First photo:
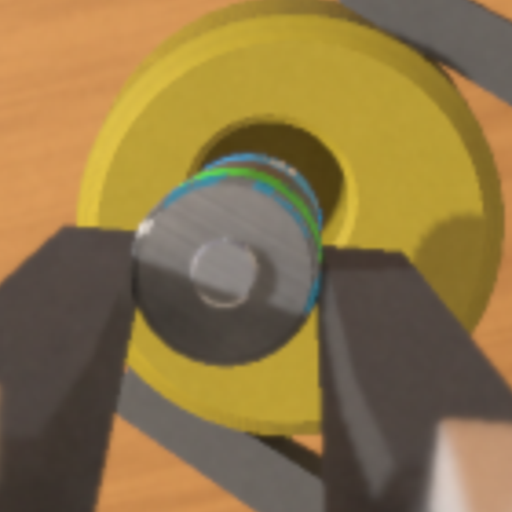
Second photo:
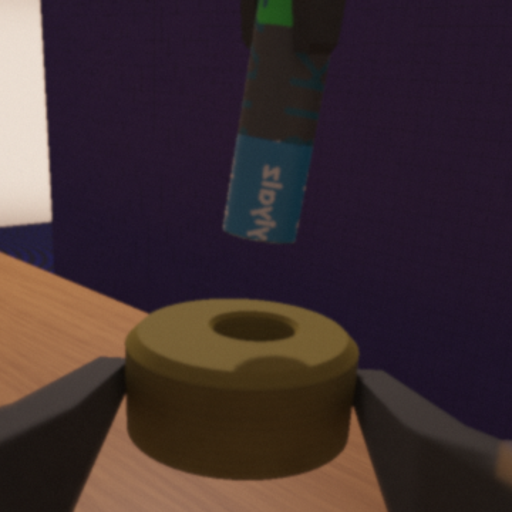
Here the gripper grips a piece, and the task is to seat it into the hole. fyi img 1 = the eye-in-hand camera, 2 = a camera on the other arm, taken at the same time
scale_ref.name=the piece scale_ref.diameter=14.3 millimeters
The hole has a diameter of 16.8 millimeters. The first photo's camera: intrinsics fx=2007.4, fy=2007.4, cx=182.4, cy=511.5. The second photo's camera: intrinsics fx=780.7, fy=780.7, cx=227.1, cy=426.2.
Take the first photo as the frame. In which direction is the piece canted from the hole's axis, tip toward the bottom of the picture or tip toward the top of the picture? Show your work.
Tip at (249, 227)
50 mm back along its center line: (225, 272)
If it were straight, that would be at (242, 370)
The difference has a component of 96.6 px toward the top of the picture
At about 13.0 px/mm, that's 96.6 / 13.0 = 7.4 mm
Its back end leans asin(7.4 / 50) = 9° that way, so its tip points toward the bottom of the picture
=> Down

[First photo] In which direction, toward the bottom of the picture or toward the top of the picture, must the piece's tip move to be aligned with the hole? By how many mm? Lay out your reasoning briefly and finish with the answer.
Tip at (249, 227), hole at (269, 202)
Gap along the axis ≈ 17.4 mm
Pushed straight in, it lands at (250, 192)
Its miss has a component of 9.6 px toward the top of the picture
Scale that way ≈ 9.3 px/mm
Offset = 9.6 / 9.3 = 1.0 mm
=> 1.0 mm down

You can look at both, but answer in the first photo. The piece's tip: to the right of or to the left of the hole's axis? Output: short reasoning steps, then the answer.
Tip at (249, 227), hole at (269, 202)
Gap along the axis ≈ 17.4 mm
Pushed straight in, it lands at (250, 192)
Its miss has a component of 19.3 px to the left
Scale that way ≈ 9.38 px/mm
Offset = 19.3 / 9.38 = 2.1 mm
=> Left
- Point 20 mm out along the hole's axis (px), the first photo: (269, 243)
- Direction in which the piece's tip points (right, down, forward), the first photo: [0.07, -0.20, 0.98]
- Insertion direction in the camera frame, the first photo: [0.04, -0.35, 0.94]
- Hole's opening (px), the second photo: (254, 325)
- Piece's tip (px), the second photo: (258, 236)
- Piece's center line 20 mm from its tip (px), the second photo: (277, 128)
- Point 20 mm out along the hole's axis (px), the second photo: (260, 225)
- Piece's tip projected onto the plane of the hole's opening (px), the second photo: (253, 321)
